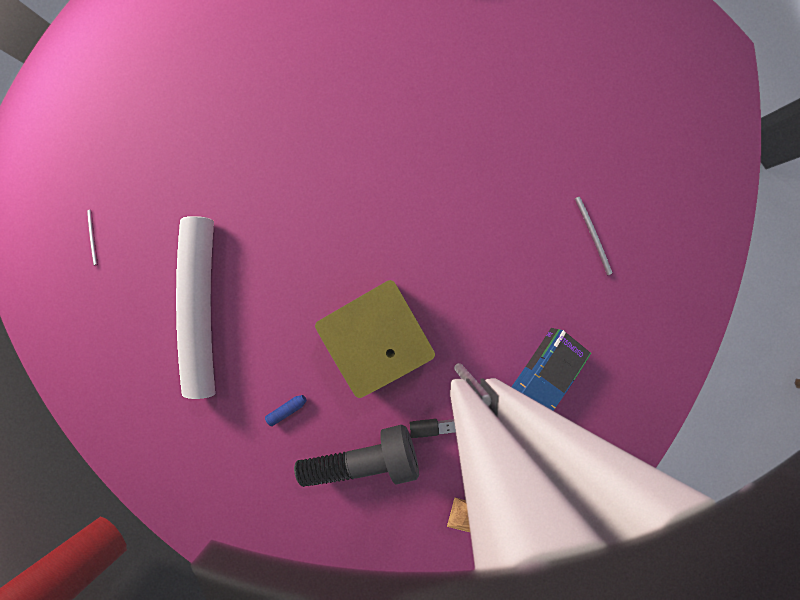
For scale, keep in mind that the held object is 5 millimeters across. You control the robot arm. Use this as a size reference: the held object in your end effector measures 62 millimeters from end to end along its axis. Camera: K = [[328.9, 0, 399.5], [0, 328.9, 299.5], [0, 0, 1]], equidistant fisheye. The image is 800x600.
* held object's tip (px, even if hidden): (458, 367)
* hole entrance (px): (390, 353)
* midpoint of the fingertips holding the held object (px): (474, 387)
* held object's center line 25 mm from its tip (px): (467, 378)
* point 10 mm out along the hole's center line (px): (389, 356)
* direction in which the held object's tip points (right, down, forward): [0.01, -0.01, 1.00]
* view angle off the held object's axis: 16°
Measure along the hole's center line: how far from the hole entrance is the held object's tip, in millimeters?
Hard to tell when looking along the axis: probably 0 to 20 mm. A side view would settle it.
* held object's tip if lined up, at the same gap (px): (389, 356)
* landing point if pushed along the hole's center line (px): (456, 363)
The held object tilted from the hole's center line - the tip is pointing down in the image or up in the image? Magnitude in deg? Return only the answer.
0°
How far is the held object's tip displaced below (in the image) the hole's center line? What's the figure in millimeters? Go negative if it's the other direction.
6.5
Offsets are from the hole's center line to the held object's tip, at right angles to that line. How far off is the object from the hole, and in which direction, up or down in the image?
6.5 mm down
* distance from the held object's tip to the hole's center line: 38.7 mm
